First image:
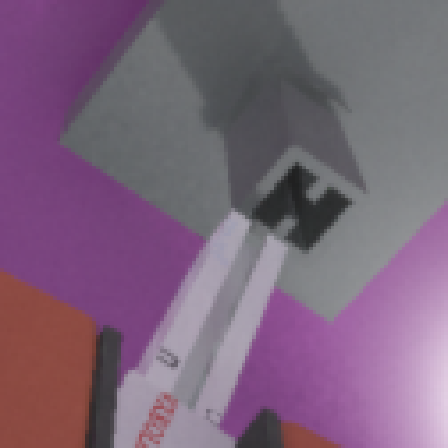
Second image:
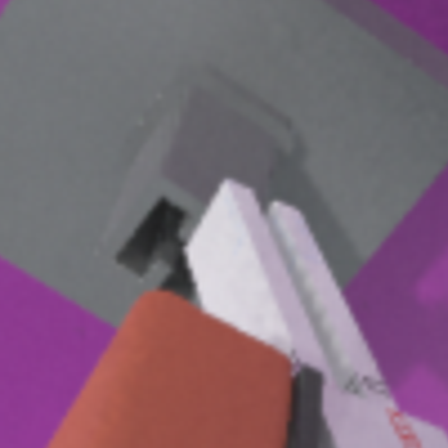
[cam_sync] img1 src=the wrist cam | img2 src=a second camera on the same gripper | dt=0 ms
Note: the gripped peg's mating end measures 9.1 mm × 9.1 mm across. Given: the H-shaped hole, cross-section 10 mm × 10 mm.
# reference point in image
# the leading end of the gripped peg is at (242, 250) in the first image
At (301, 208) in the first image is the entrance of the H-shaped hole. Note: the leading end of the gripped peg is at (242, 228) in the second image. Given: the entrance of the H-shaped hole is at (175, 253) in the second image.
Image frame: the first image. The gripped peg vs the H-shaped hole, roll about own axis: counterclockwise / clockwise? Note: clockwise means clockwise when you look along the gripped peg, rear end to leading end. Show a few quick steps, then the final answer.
Across its leading end, its midline runs from (215, 231) to (270, 269)
Matched to the H-shaped hole, that would run from (217, 229) to (268, 271)
So it's rolled about 5° counterclockwise
=> Counterclockwise
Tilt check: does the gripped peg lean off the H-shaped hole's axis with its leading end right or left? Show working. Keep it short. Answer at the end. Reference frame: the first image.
Leading end at (242, 250)
30 mm back along its center line: (188, 367)
If it were straight, that would be at (258, 374)
The difference has a component of 68.4 px left
At about 8.89 px/mm, that's 68.4 / 8.89 = 7.7 mm
Its rear end leans asin(7.7 / 30) = 15° that way, so its leading end points right
=> Right
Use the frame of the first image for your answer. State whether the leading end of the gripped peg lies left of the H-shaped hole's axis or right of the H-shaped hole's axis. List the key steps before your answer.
Leading end at (242, 250), H-shaped hole at (301, 208)
Gap along the axis ≈ 3.5 mm
Pushed straight in, it lands at (241, 238)
Its miss has a component of 64.1 px left
Scale that way ≈ 7.28 px/mm
Offset = 64.1 / 7.28 = 8.8 mm
=> Left
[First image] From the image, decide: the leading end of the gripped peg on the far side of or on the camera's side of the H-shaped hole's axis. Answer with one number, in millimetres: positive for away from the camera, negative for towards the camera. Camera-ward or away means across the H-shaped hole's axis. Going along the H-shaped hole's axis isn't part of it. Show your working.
The first image: leading end at (242, 250), H-shaped hole at (301, 208)
The second image: leading end at (242, 228), H-shaped hole at (175, 253)
Let g be the gap along the axis, d the offset away from the first image's camera, and s the offset to the right in the first image
s ≈ -8.8 mm
In the first image it looks 3.7 mm out along the axis: 0.44 g + 0.9 d + 0.06 s = 3.7
In the second image it looks -4.5 mm out along the axis: 0.47 g - 0.76 d + 0.44 s = -4.5
Solving: g = 3.5 mm, d = 3.0 mm
=> 3.0
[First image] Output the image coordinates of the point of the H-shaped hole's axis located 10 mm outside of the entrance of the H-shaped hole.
(309, 241)
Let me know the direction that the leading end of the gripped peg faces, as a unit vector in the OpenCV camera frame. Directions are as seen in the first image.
[0.30, -0.39, 0.87]
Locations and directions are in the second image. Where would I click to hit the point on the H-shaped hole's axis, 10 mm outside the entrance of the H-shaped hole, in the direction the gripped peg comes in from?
(161, 296)
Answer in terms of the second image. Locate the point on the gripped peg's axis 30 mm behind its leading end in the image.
(299, 373)
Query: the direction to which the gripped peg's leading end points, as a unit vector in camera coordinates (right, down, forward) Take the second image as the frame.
[-0.22, -0.39, 0.89]
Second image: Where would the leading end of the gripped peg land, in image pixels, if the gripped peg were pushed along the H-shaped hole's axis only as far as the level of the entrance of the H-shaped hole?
(245, 215)
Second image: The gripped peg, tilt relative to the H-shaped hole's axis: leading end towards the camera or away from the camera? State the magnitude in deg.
Away, 4°
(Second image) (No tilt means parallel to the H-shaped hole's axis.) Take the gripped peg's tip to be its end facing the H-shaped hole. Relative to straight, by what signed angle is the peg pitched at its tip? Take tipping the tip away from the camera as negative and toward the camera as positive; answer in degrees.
-4°
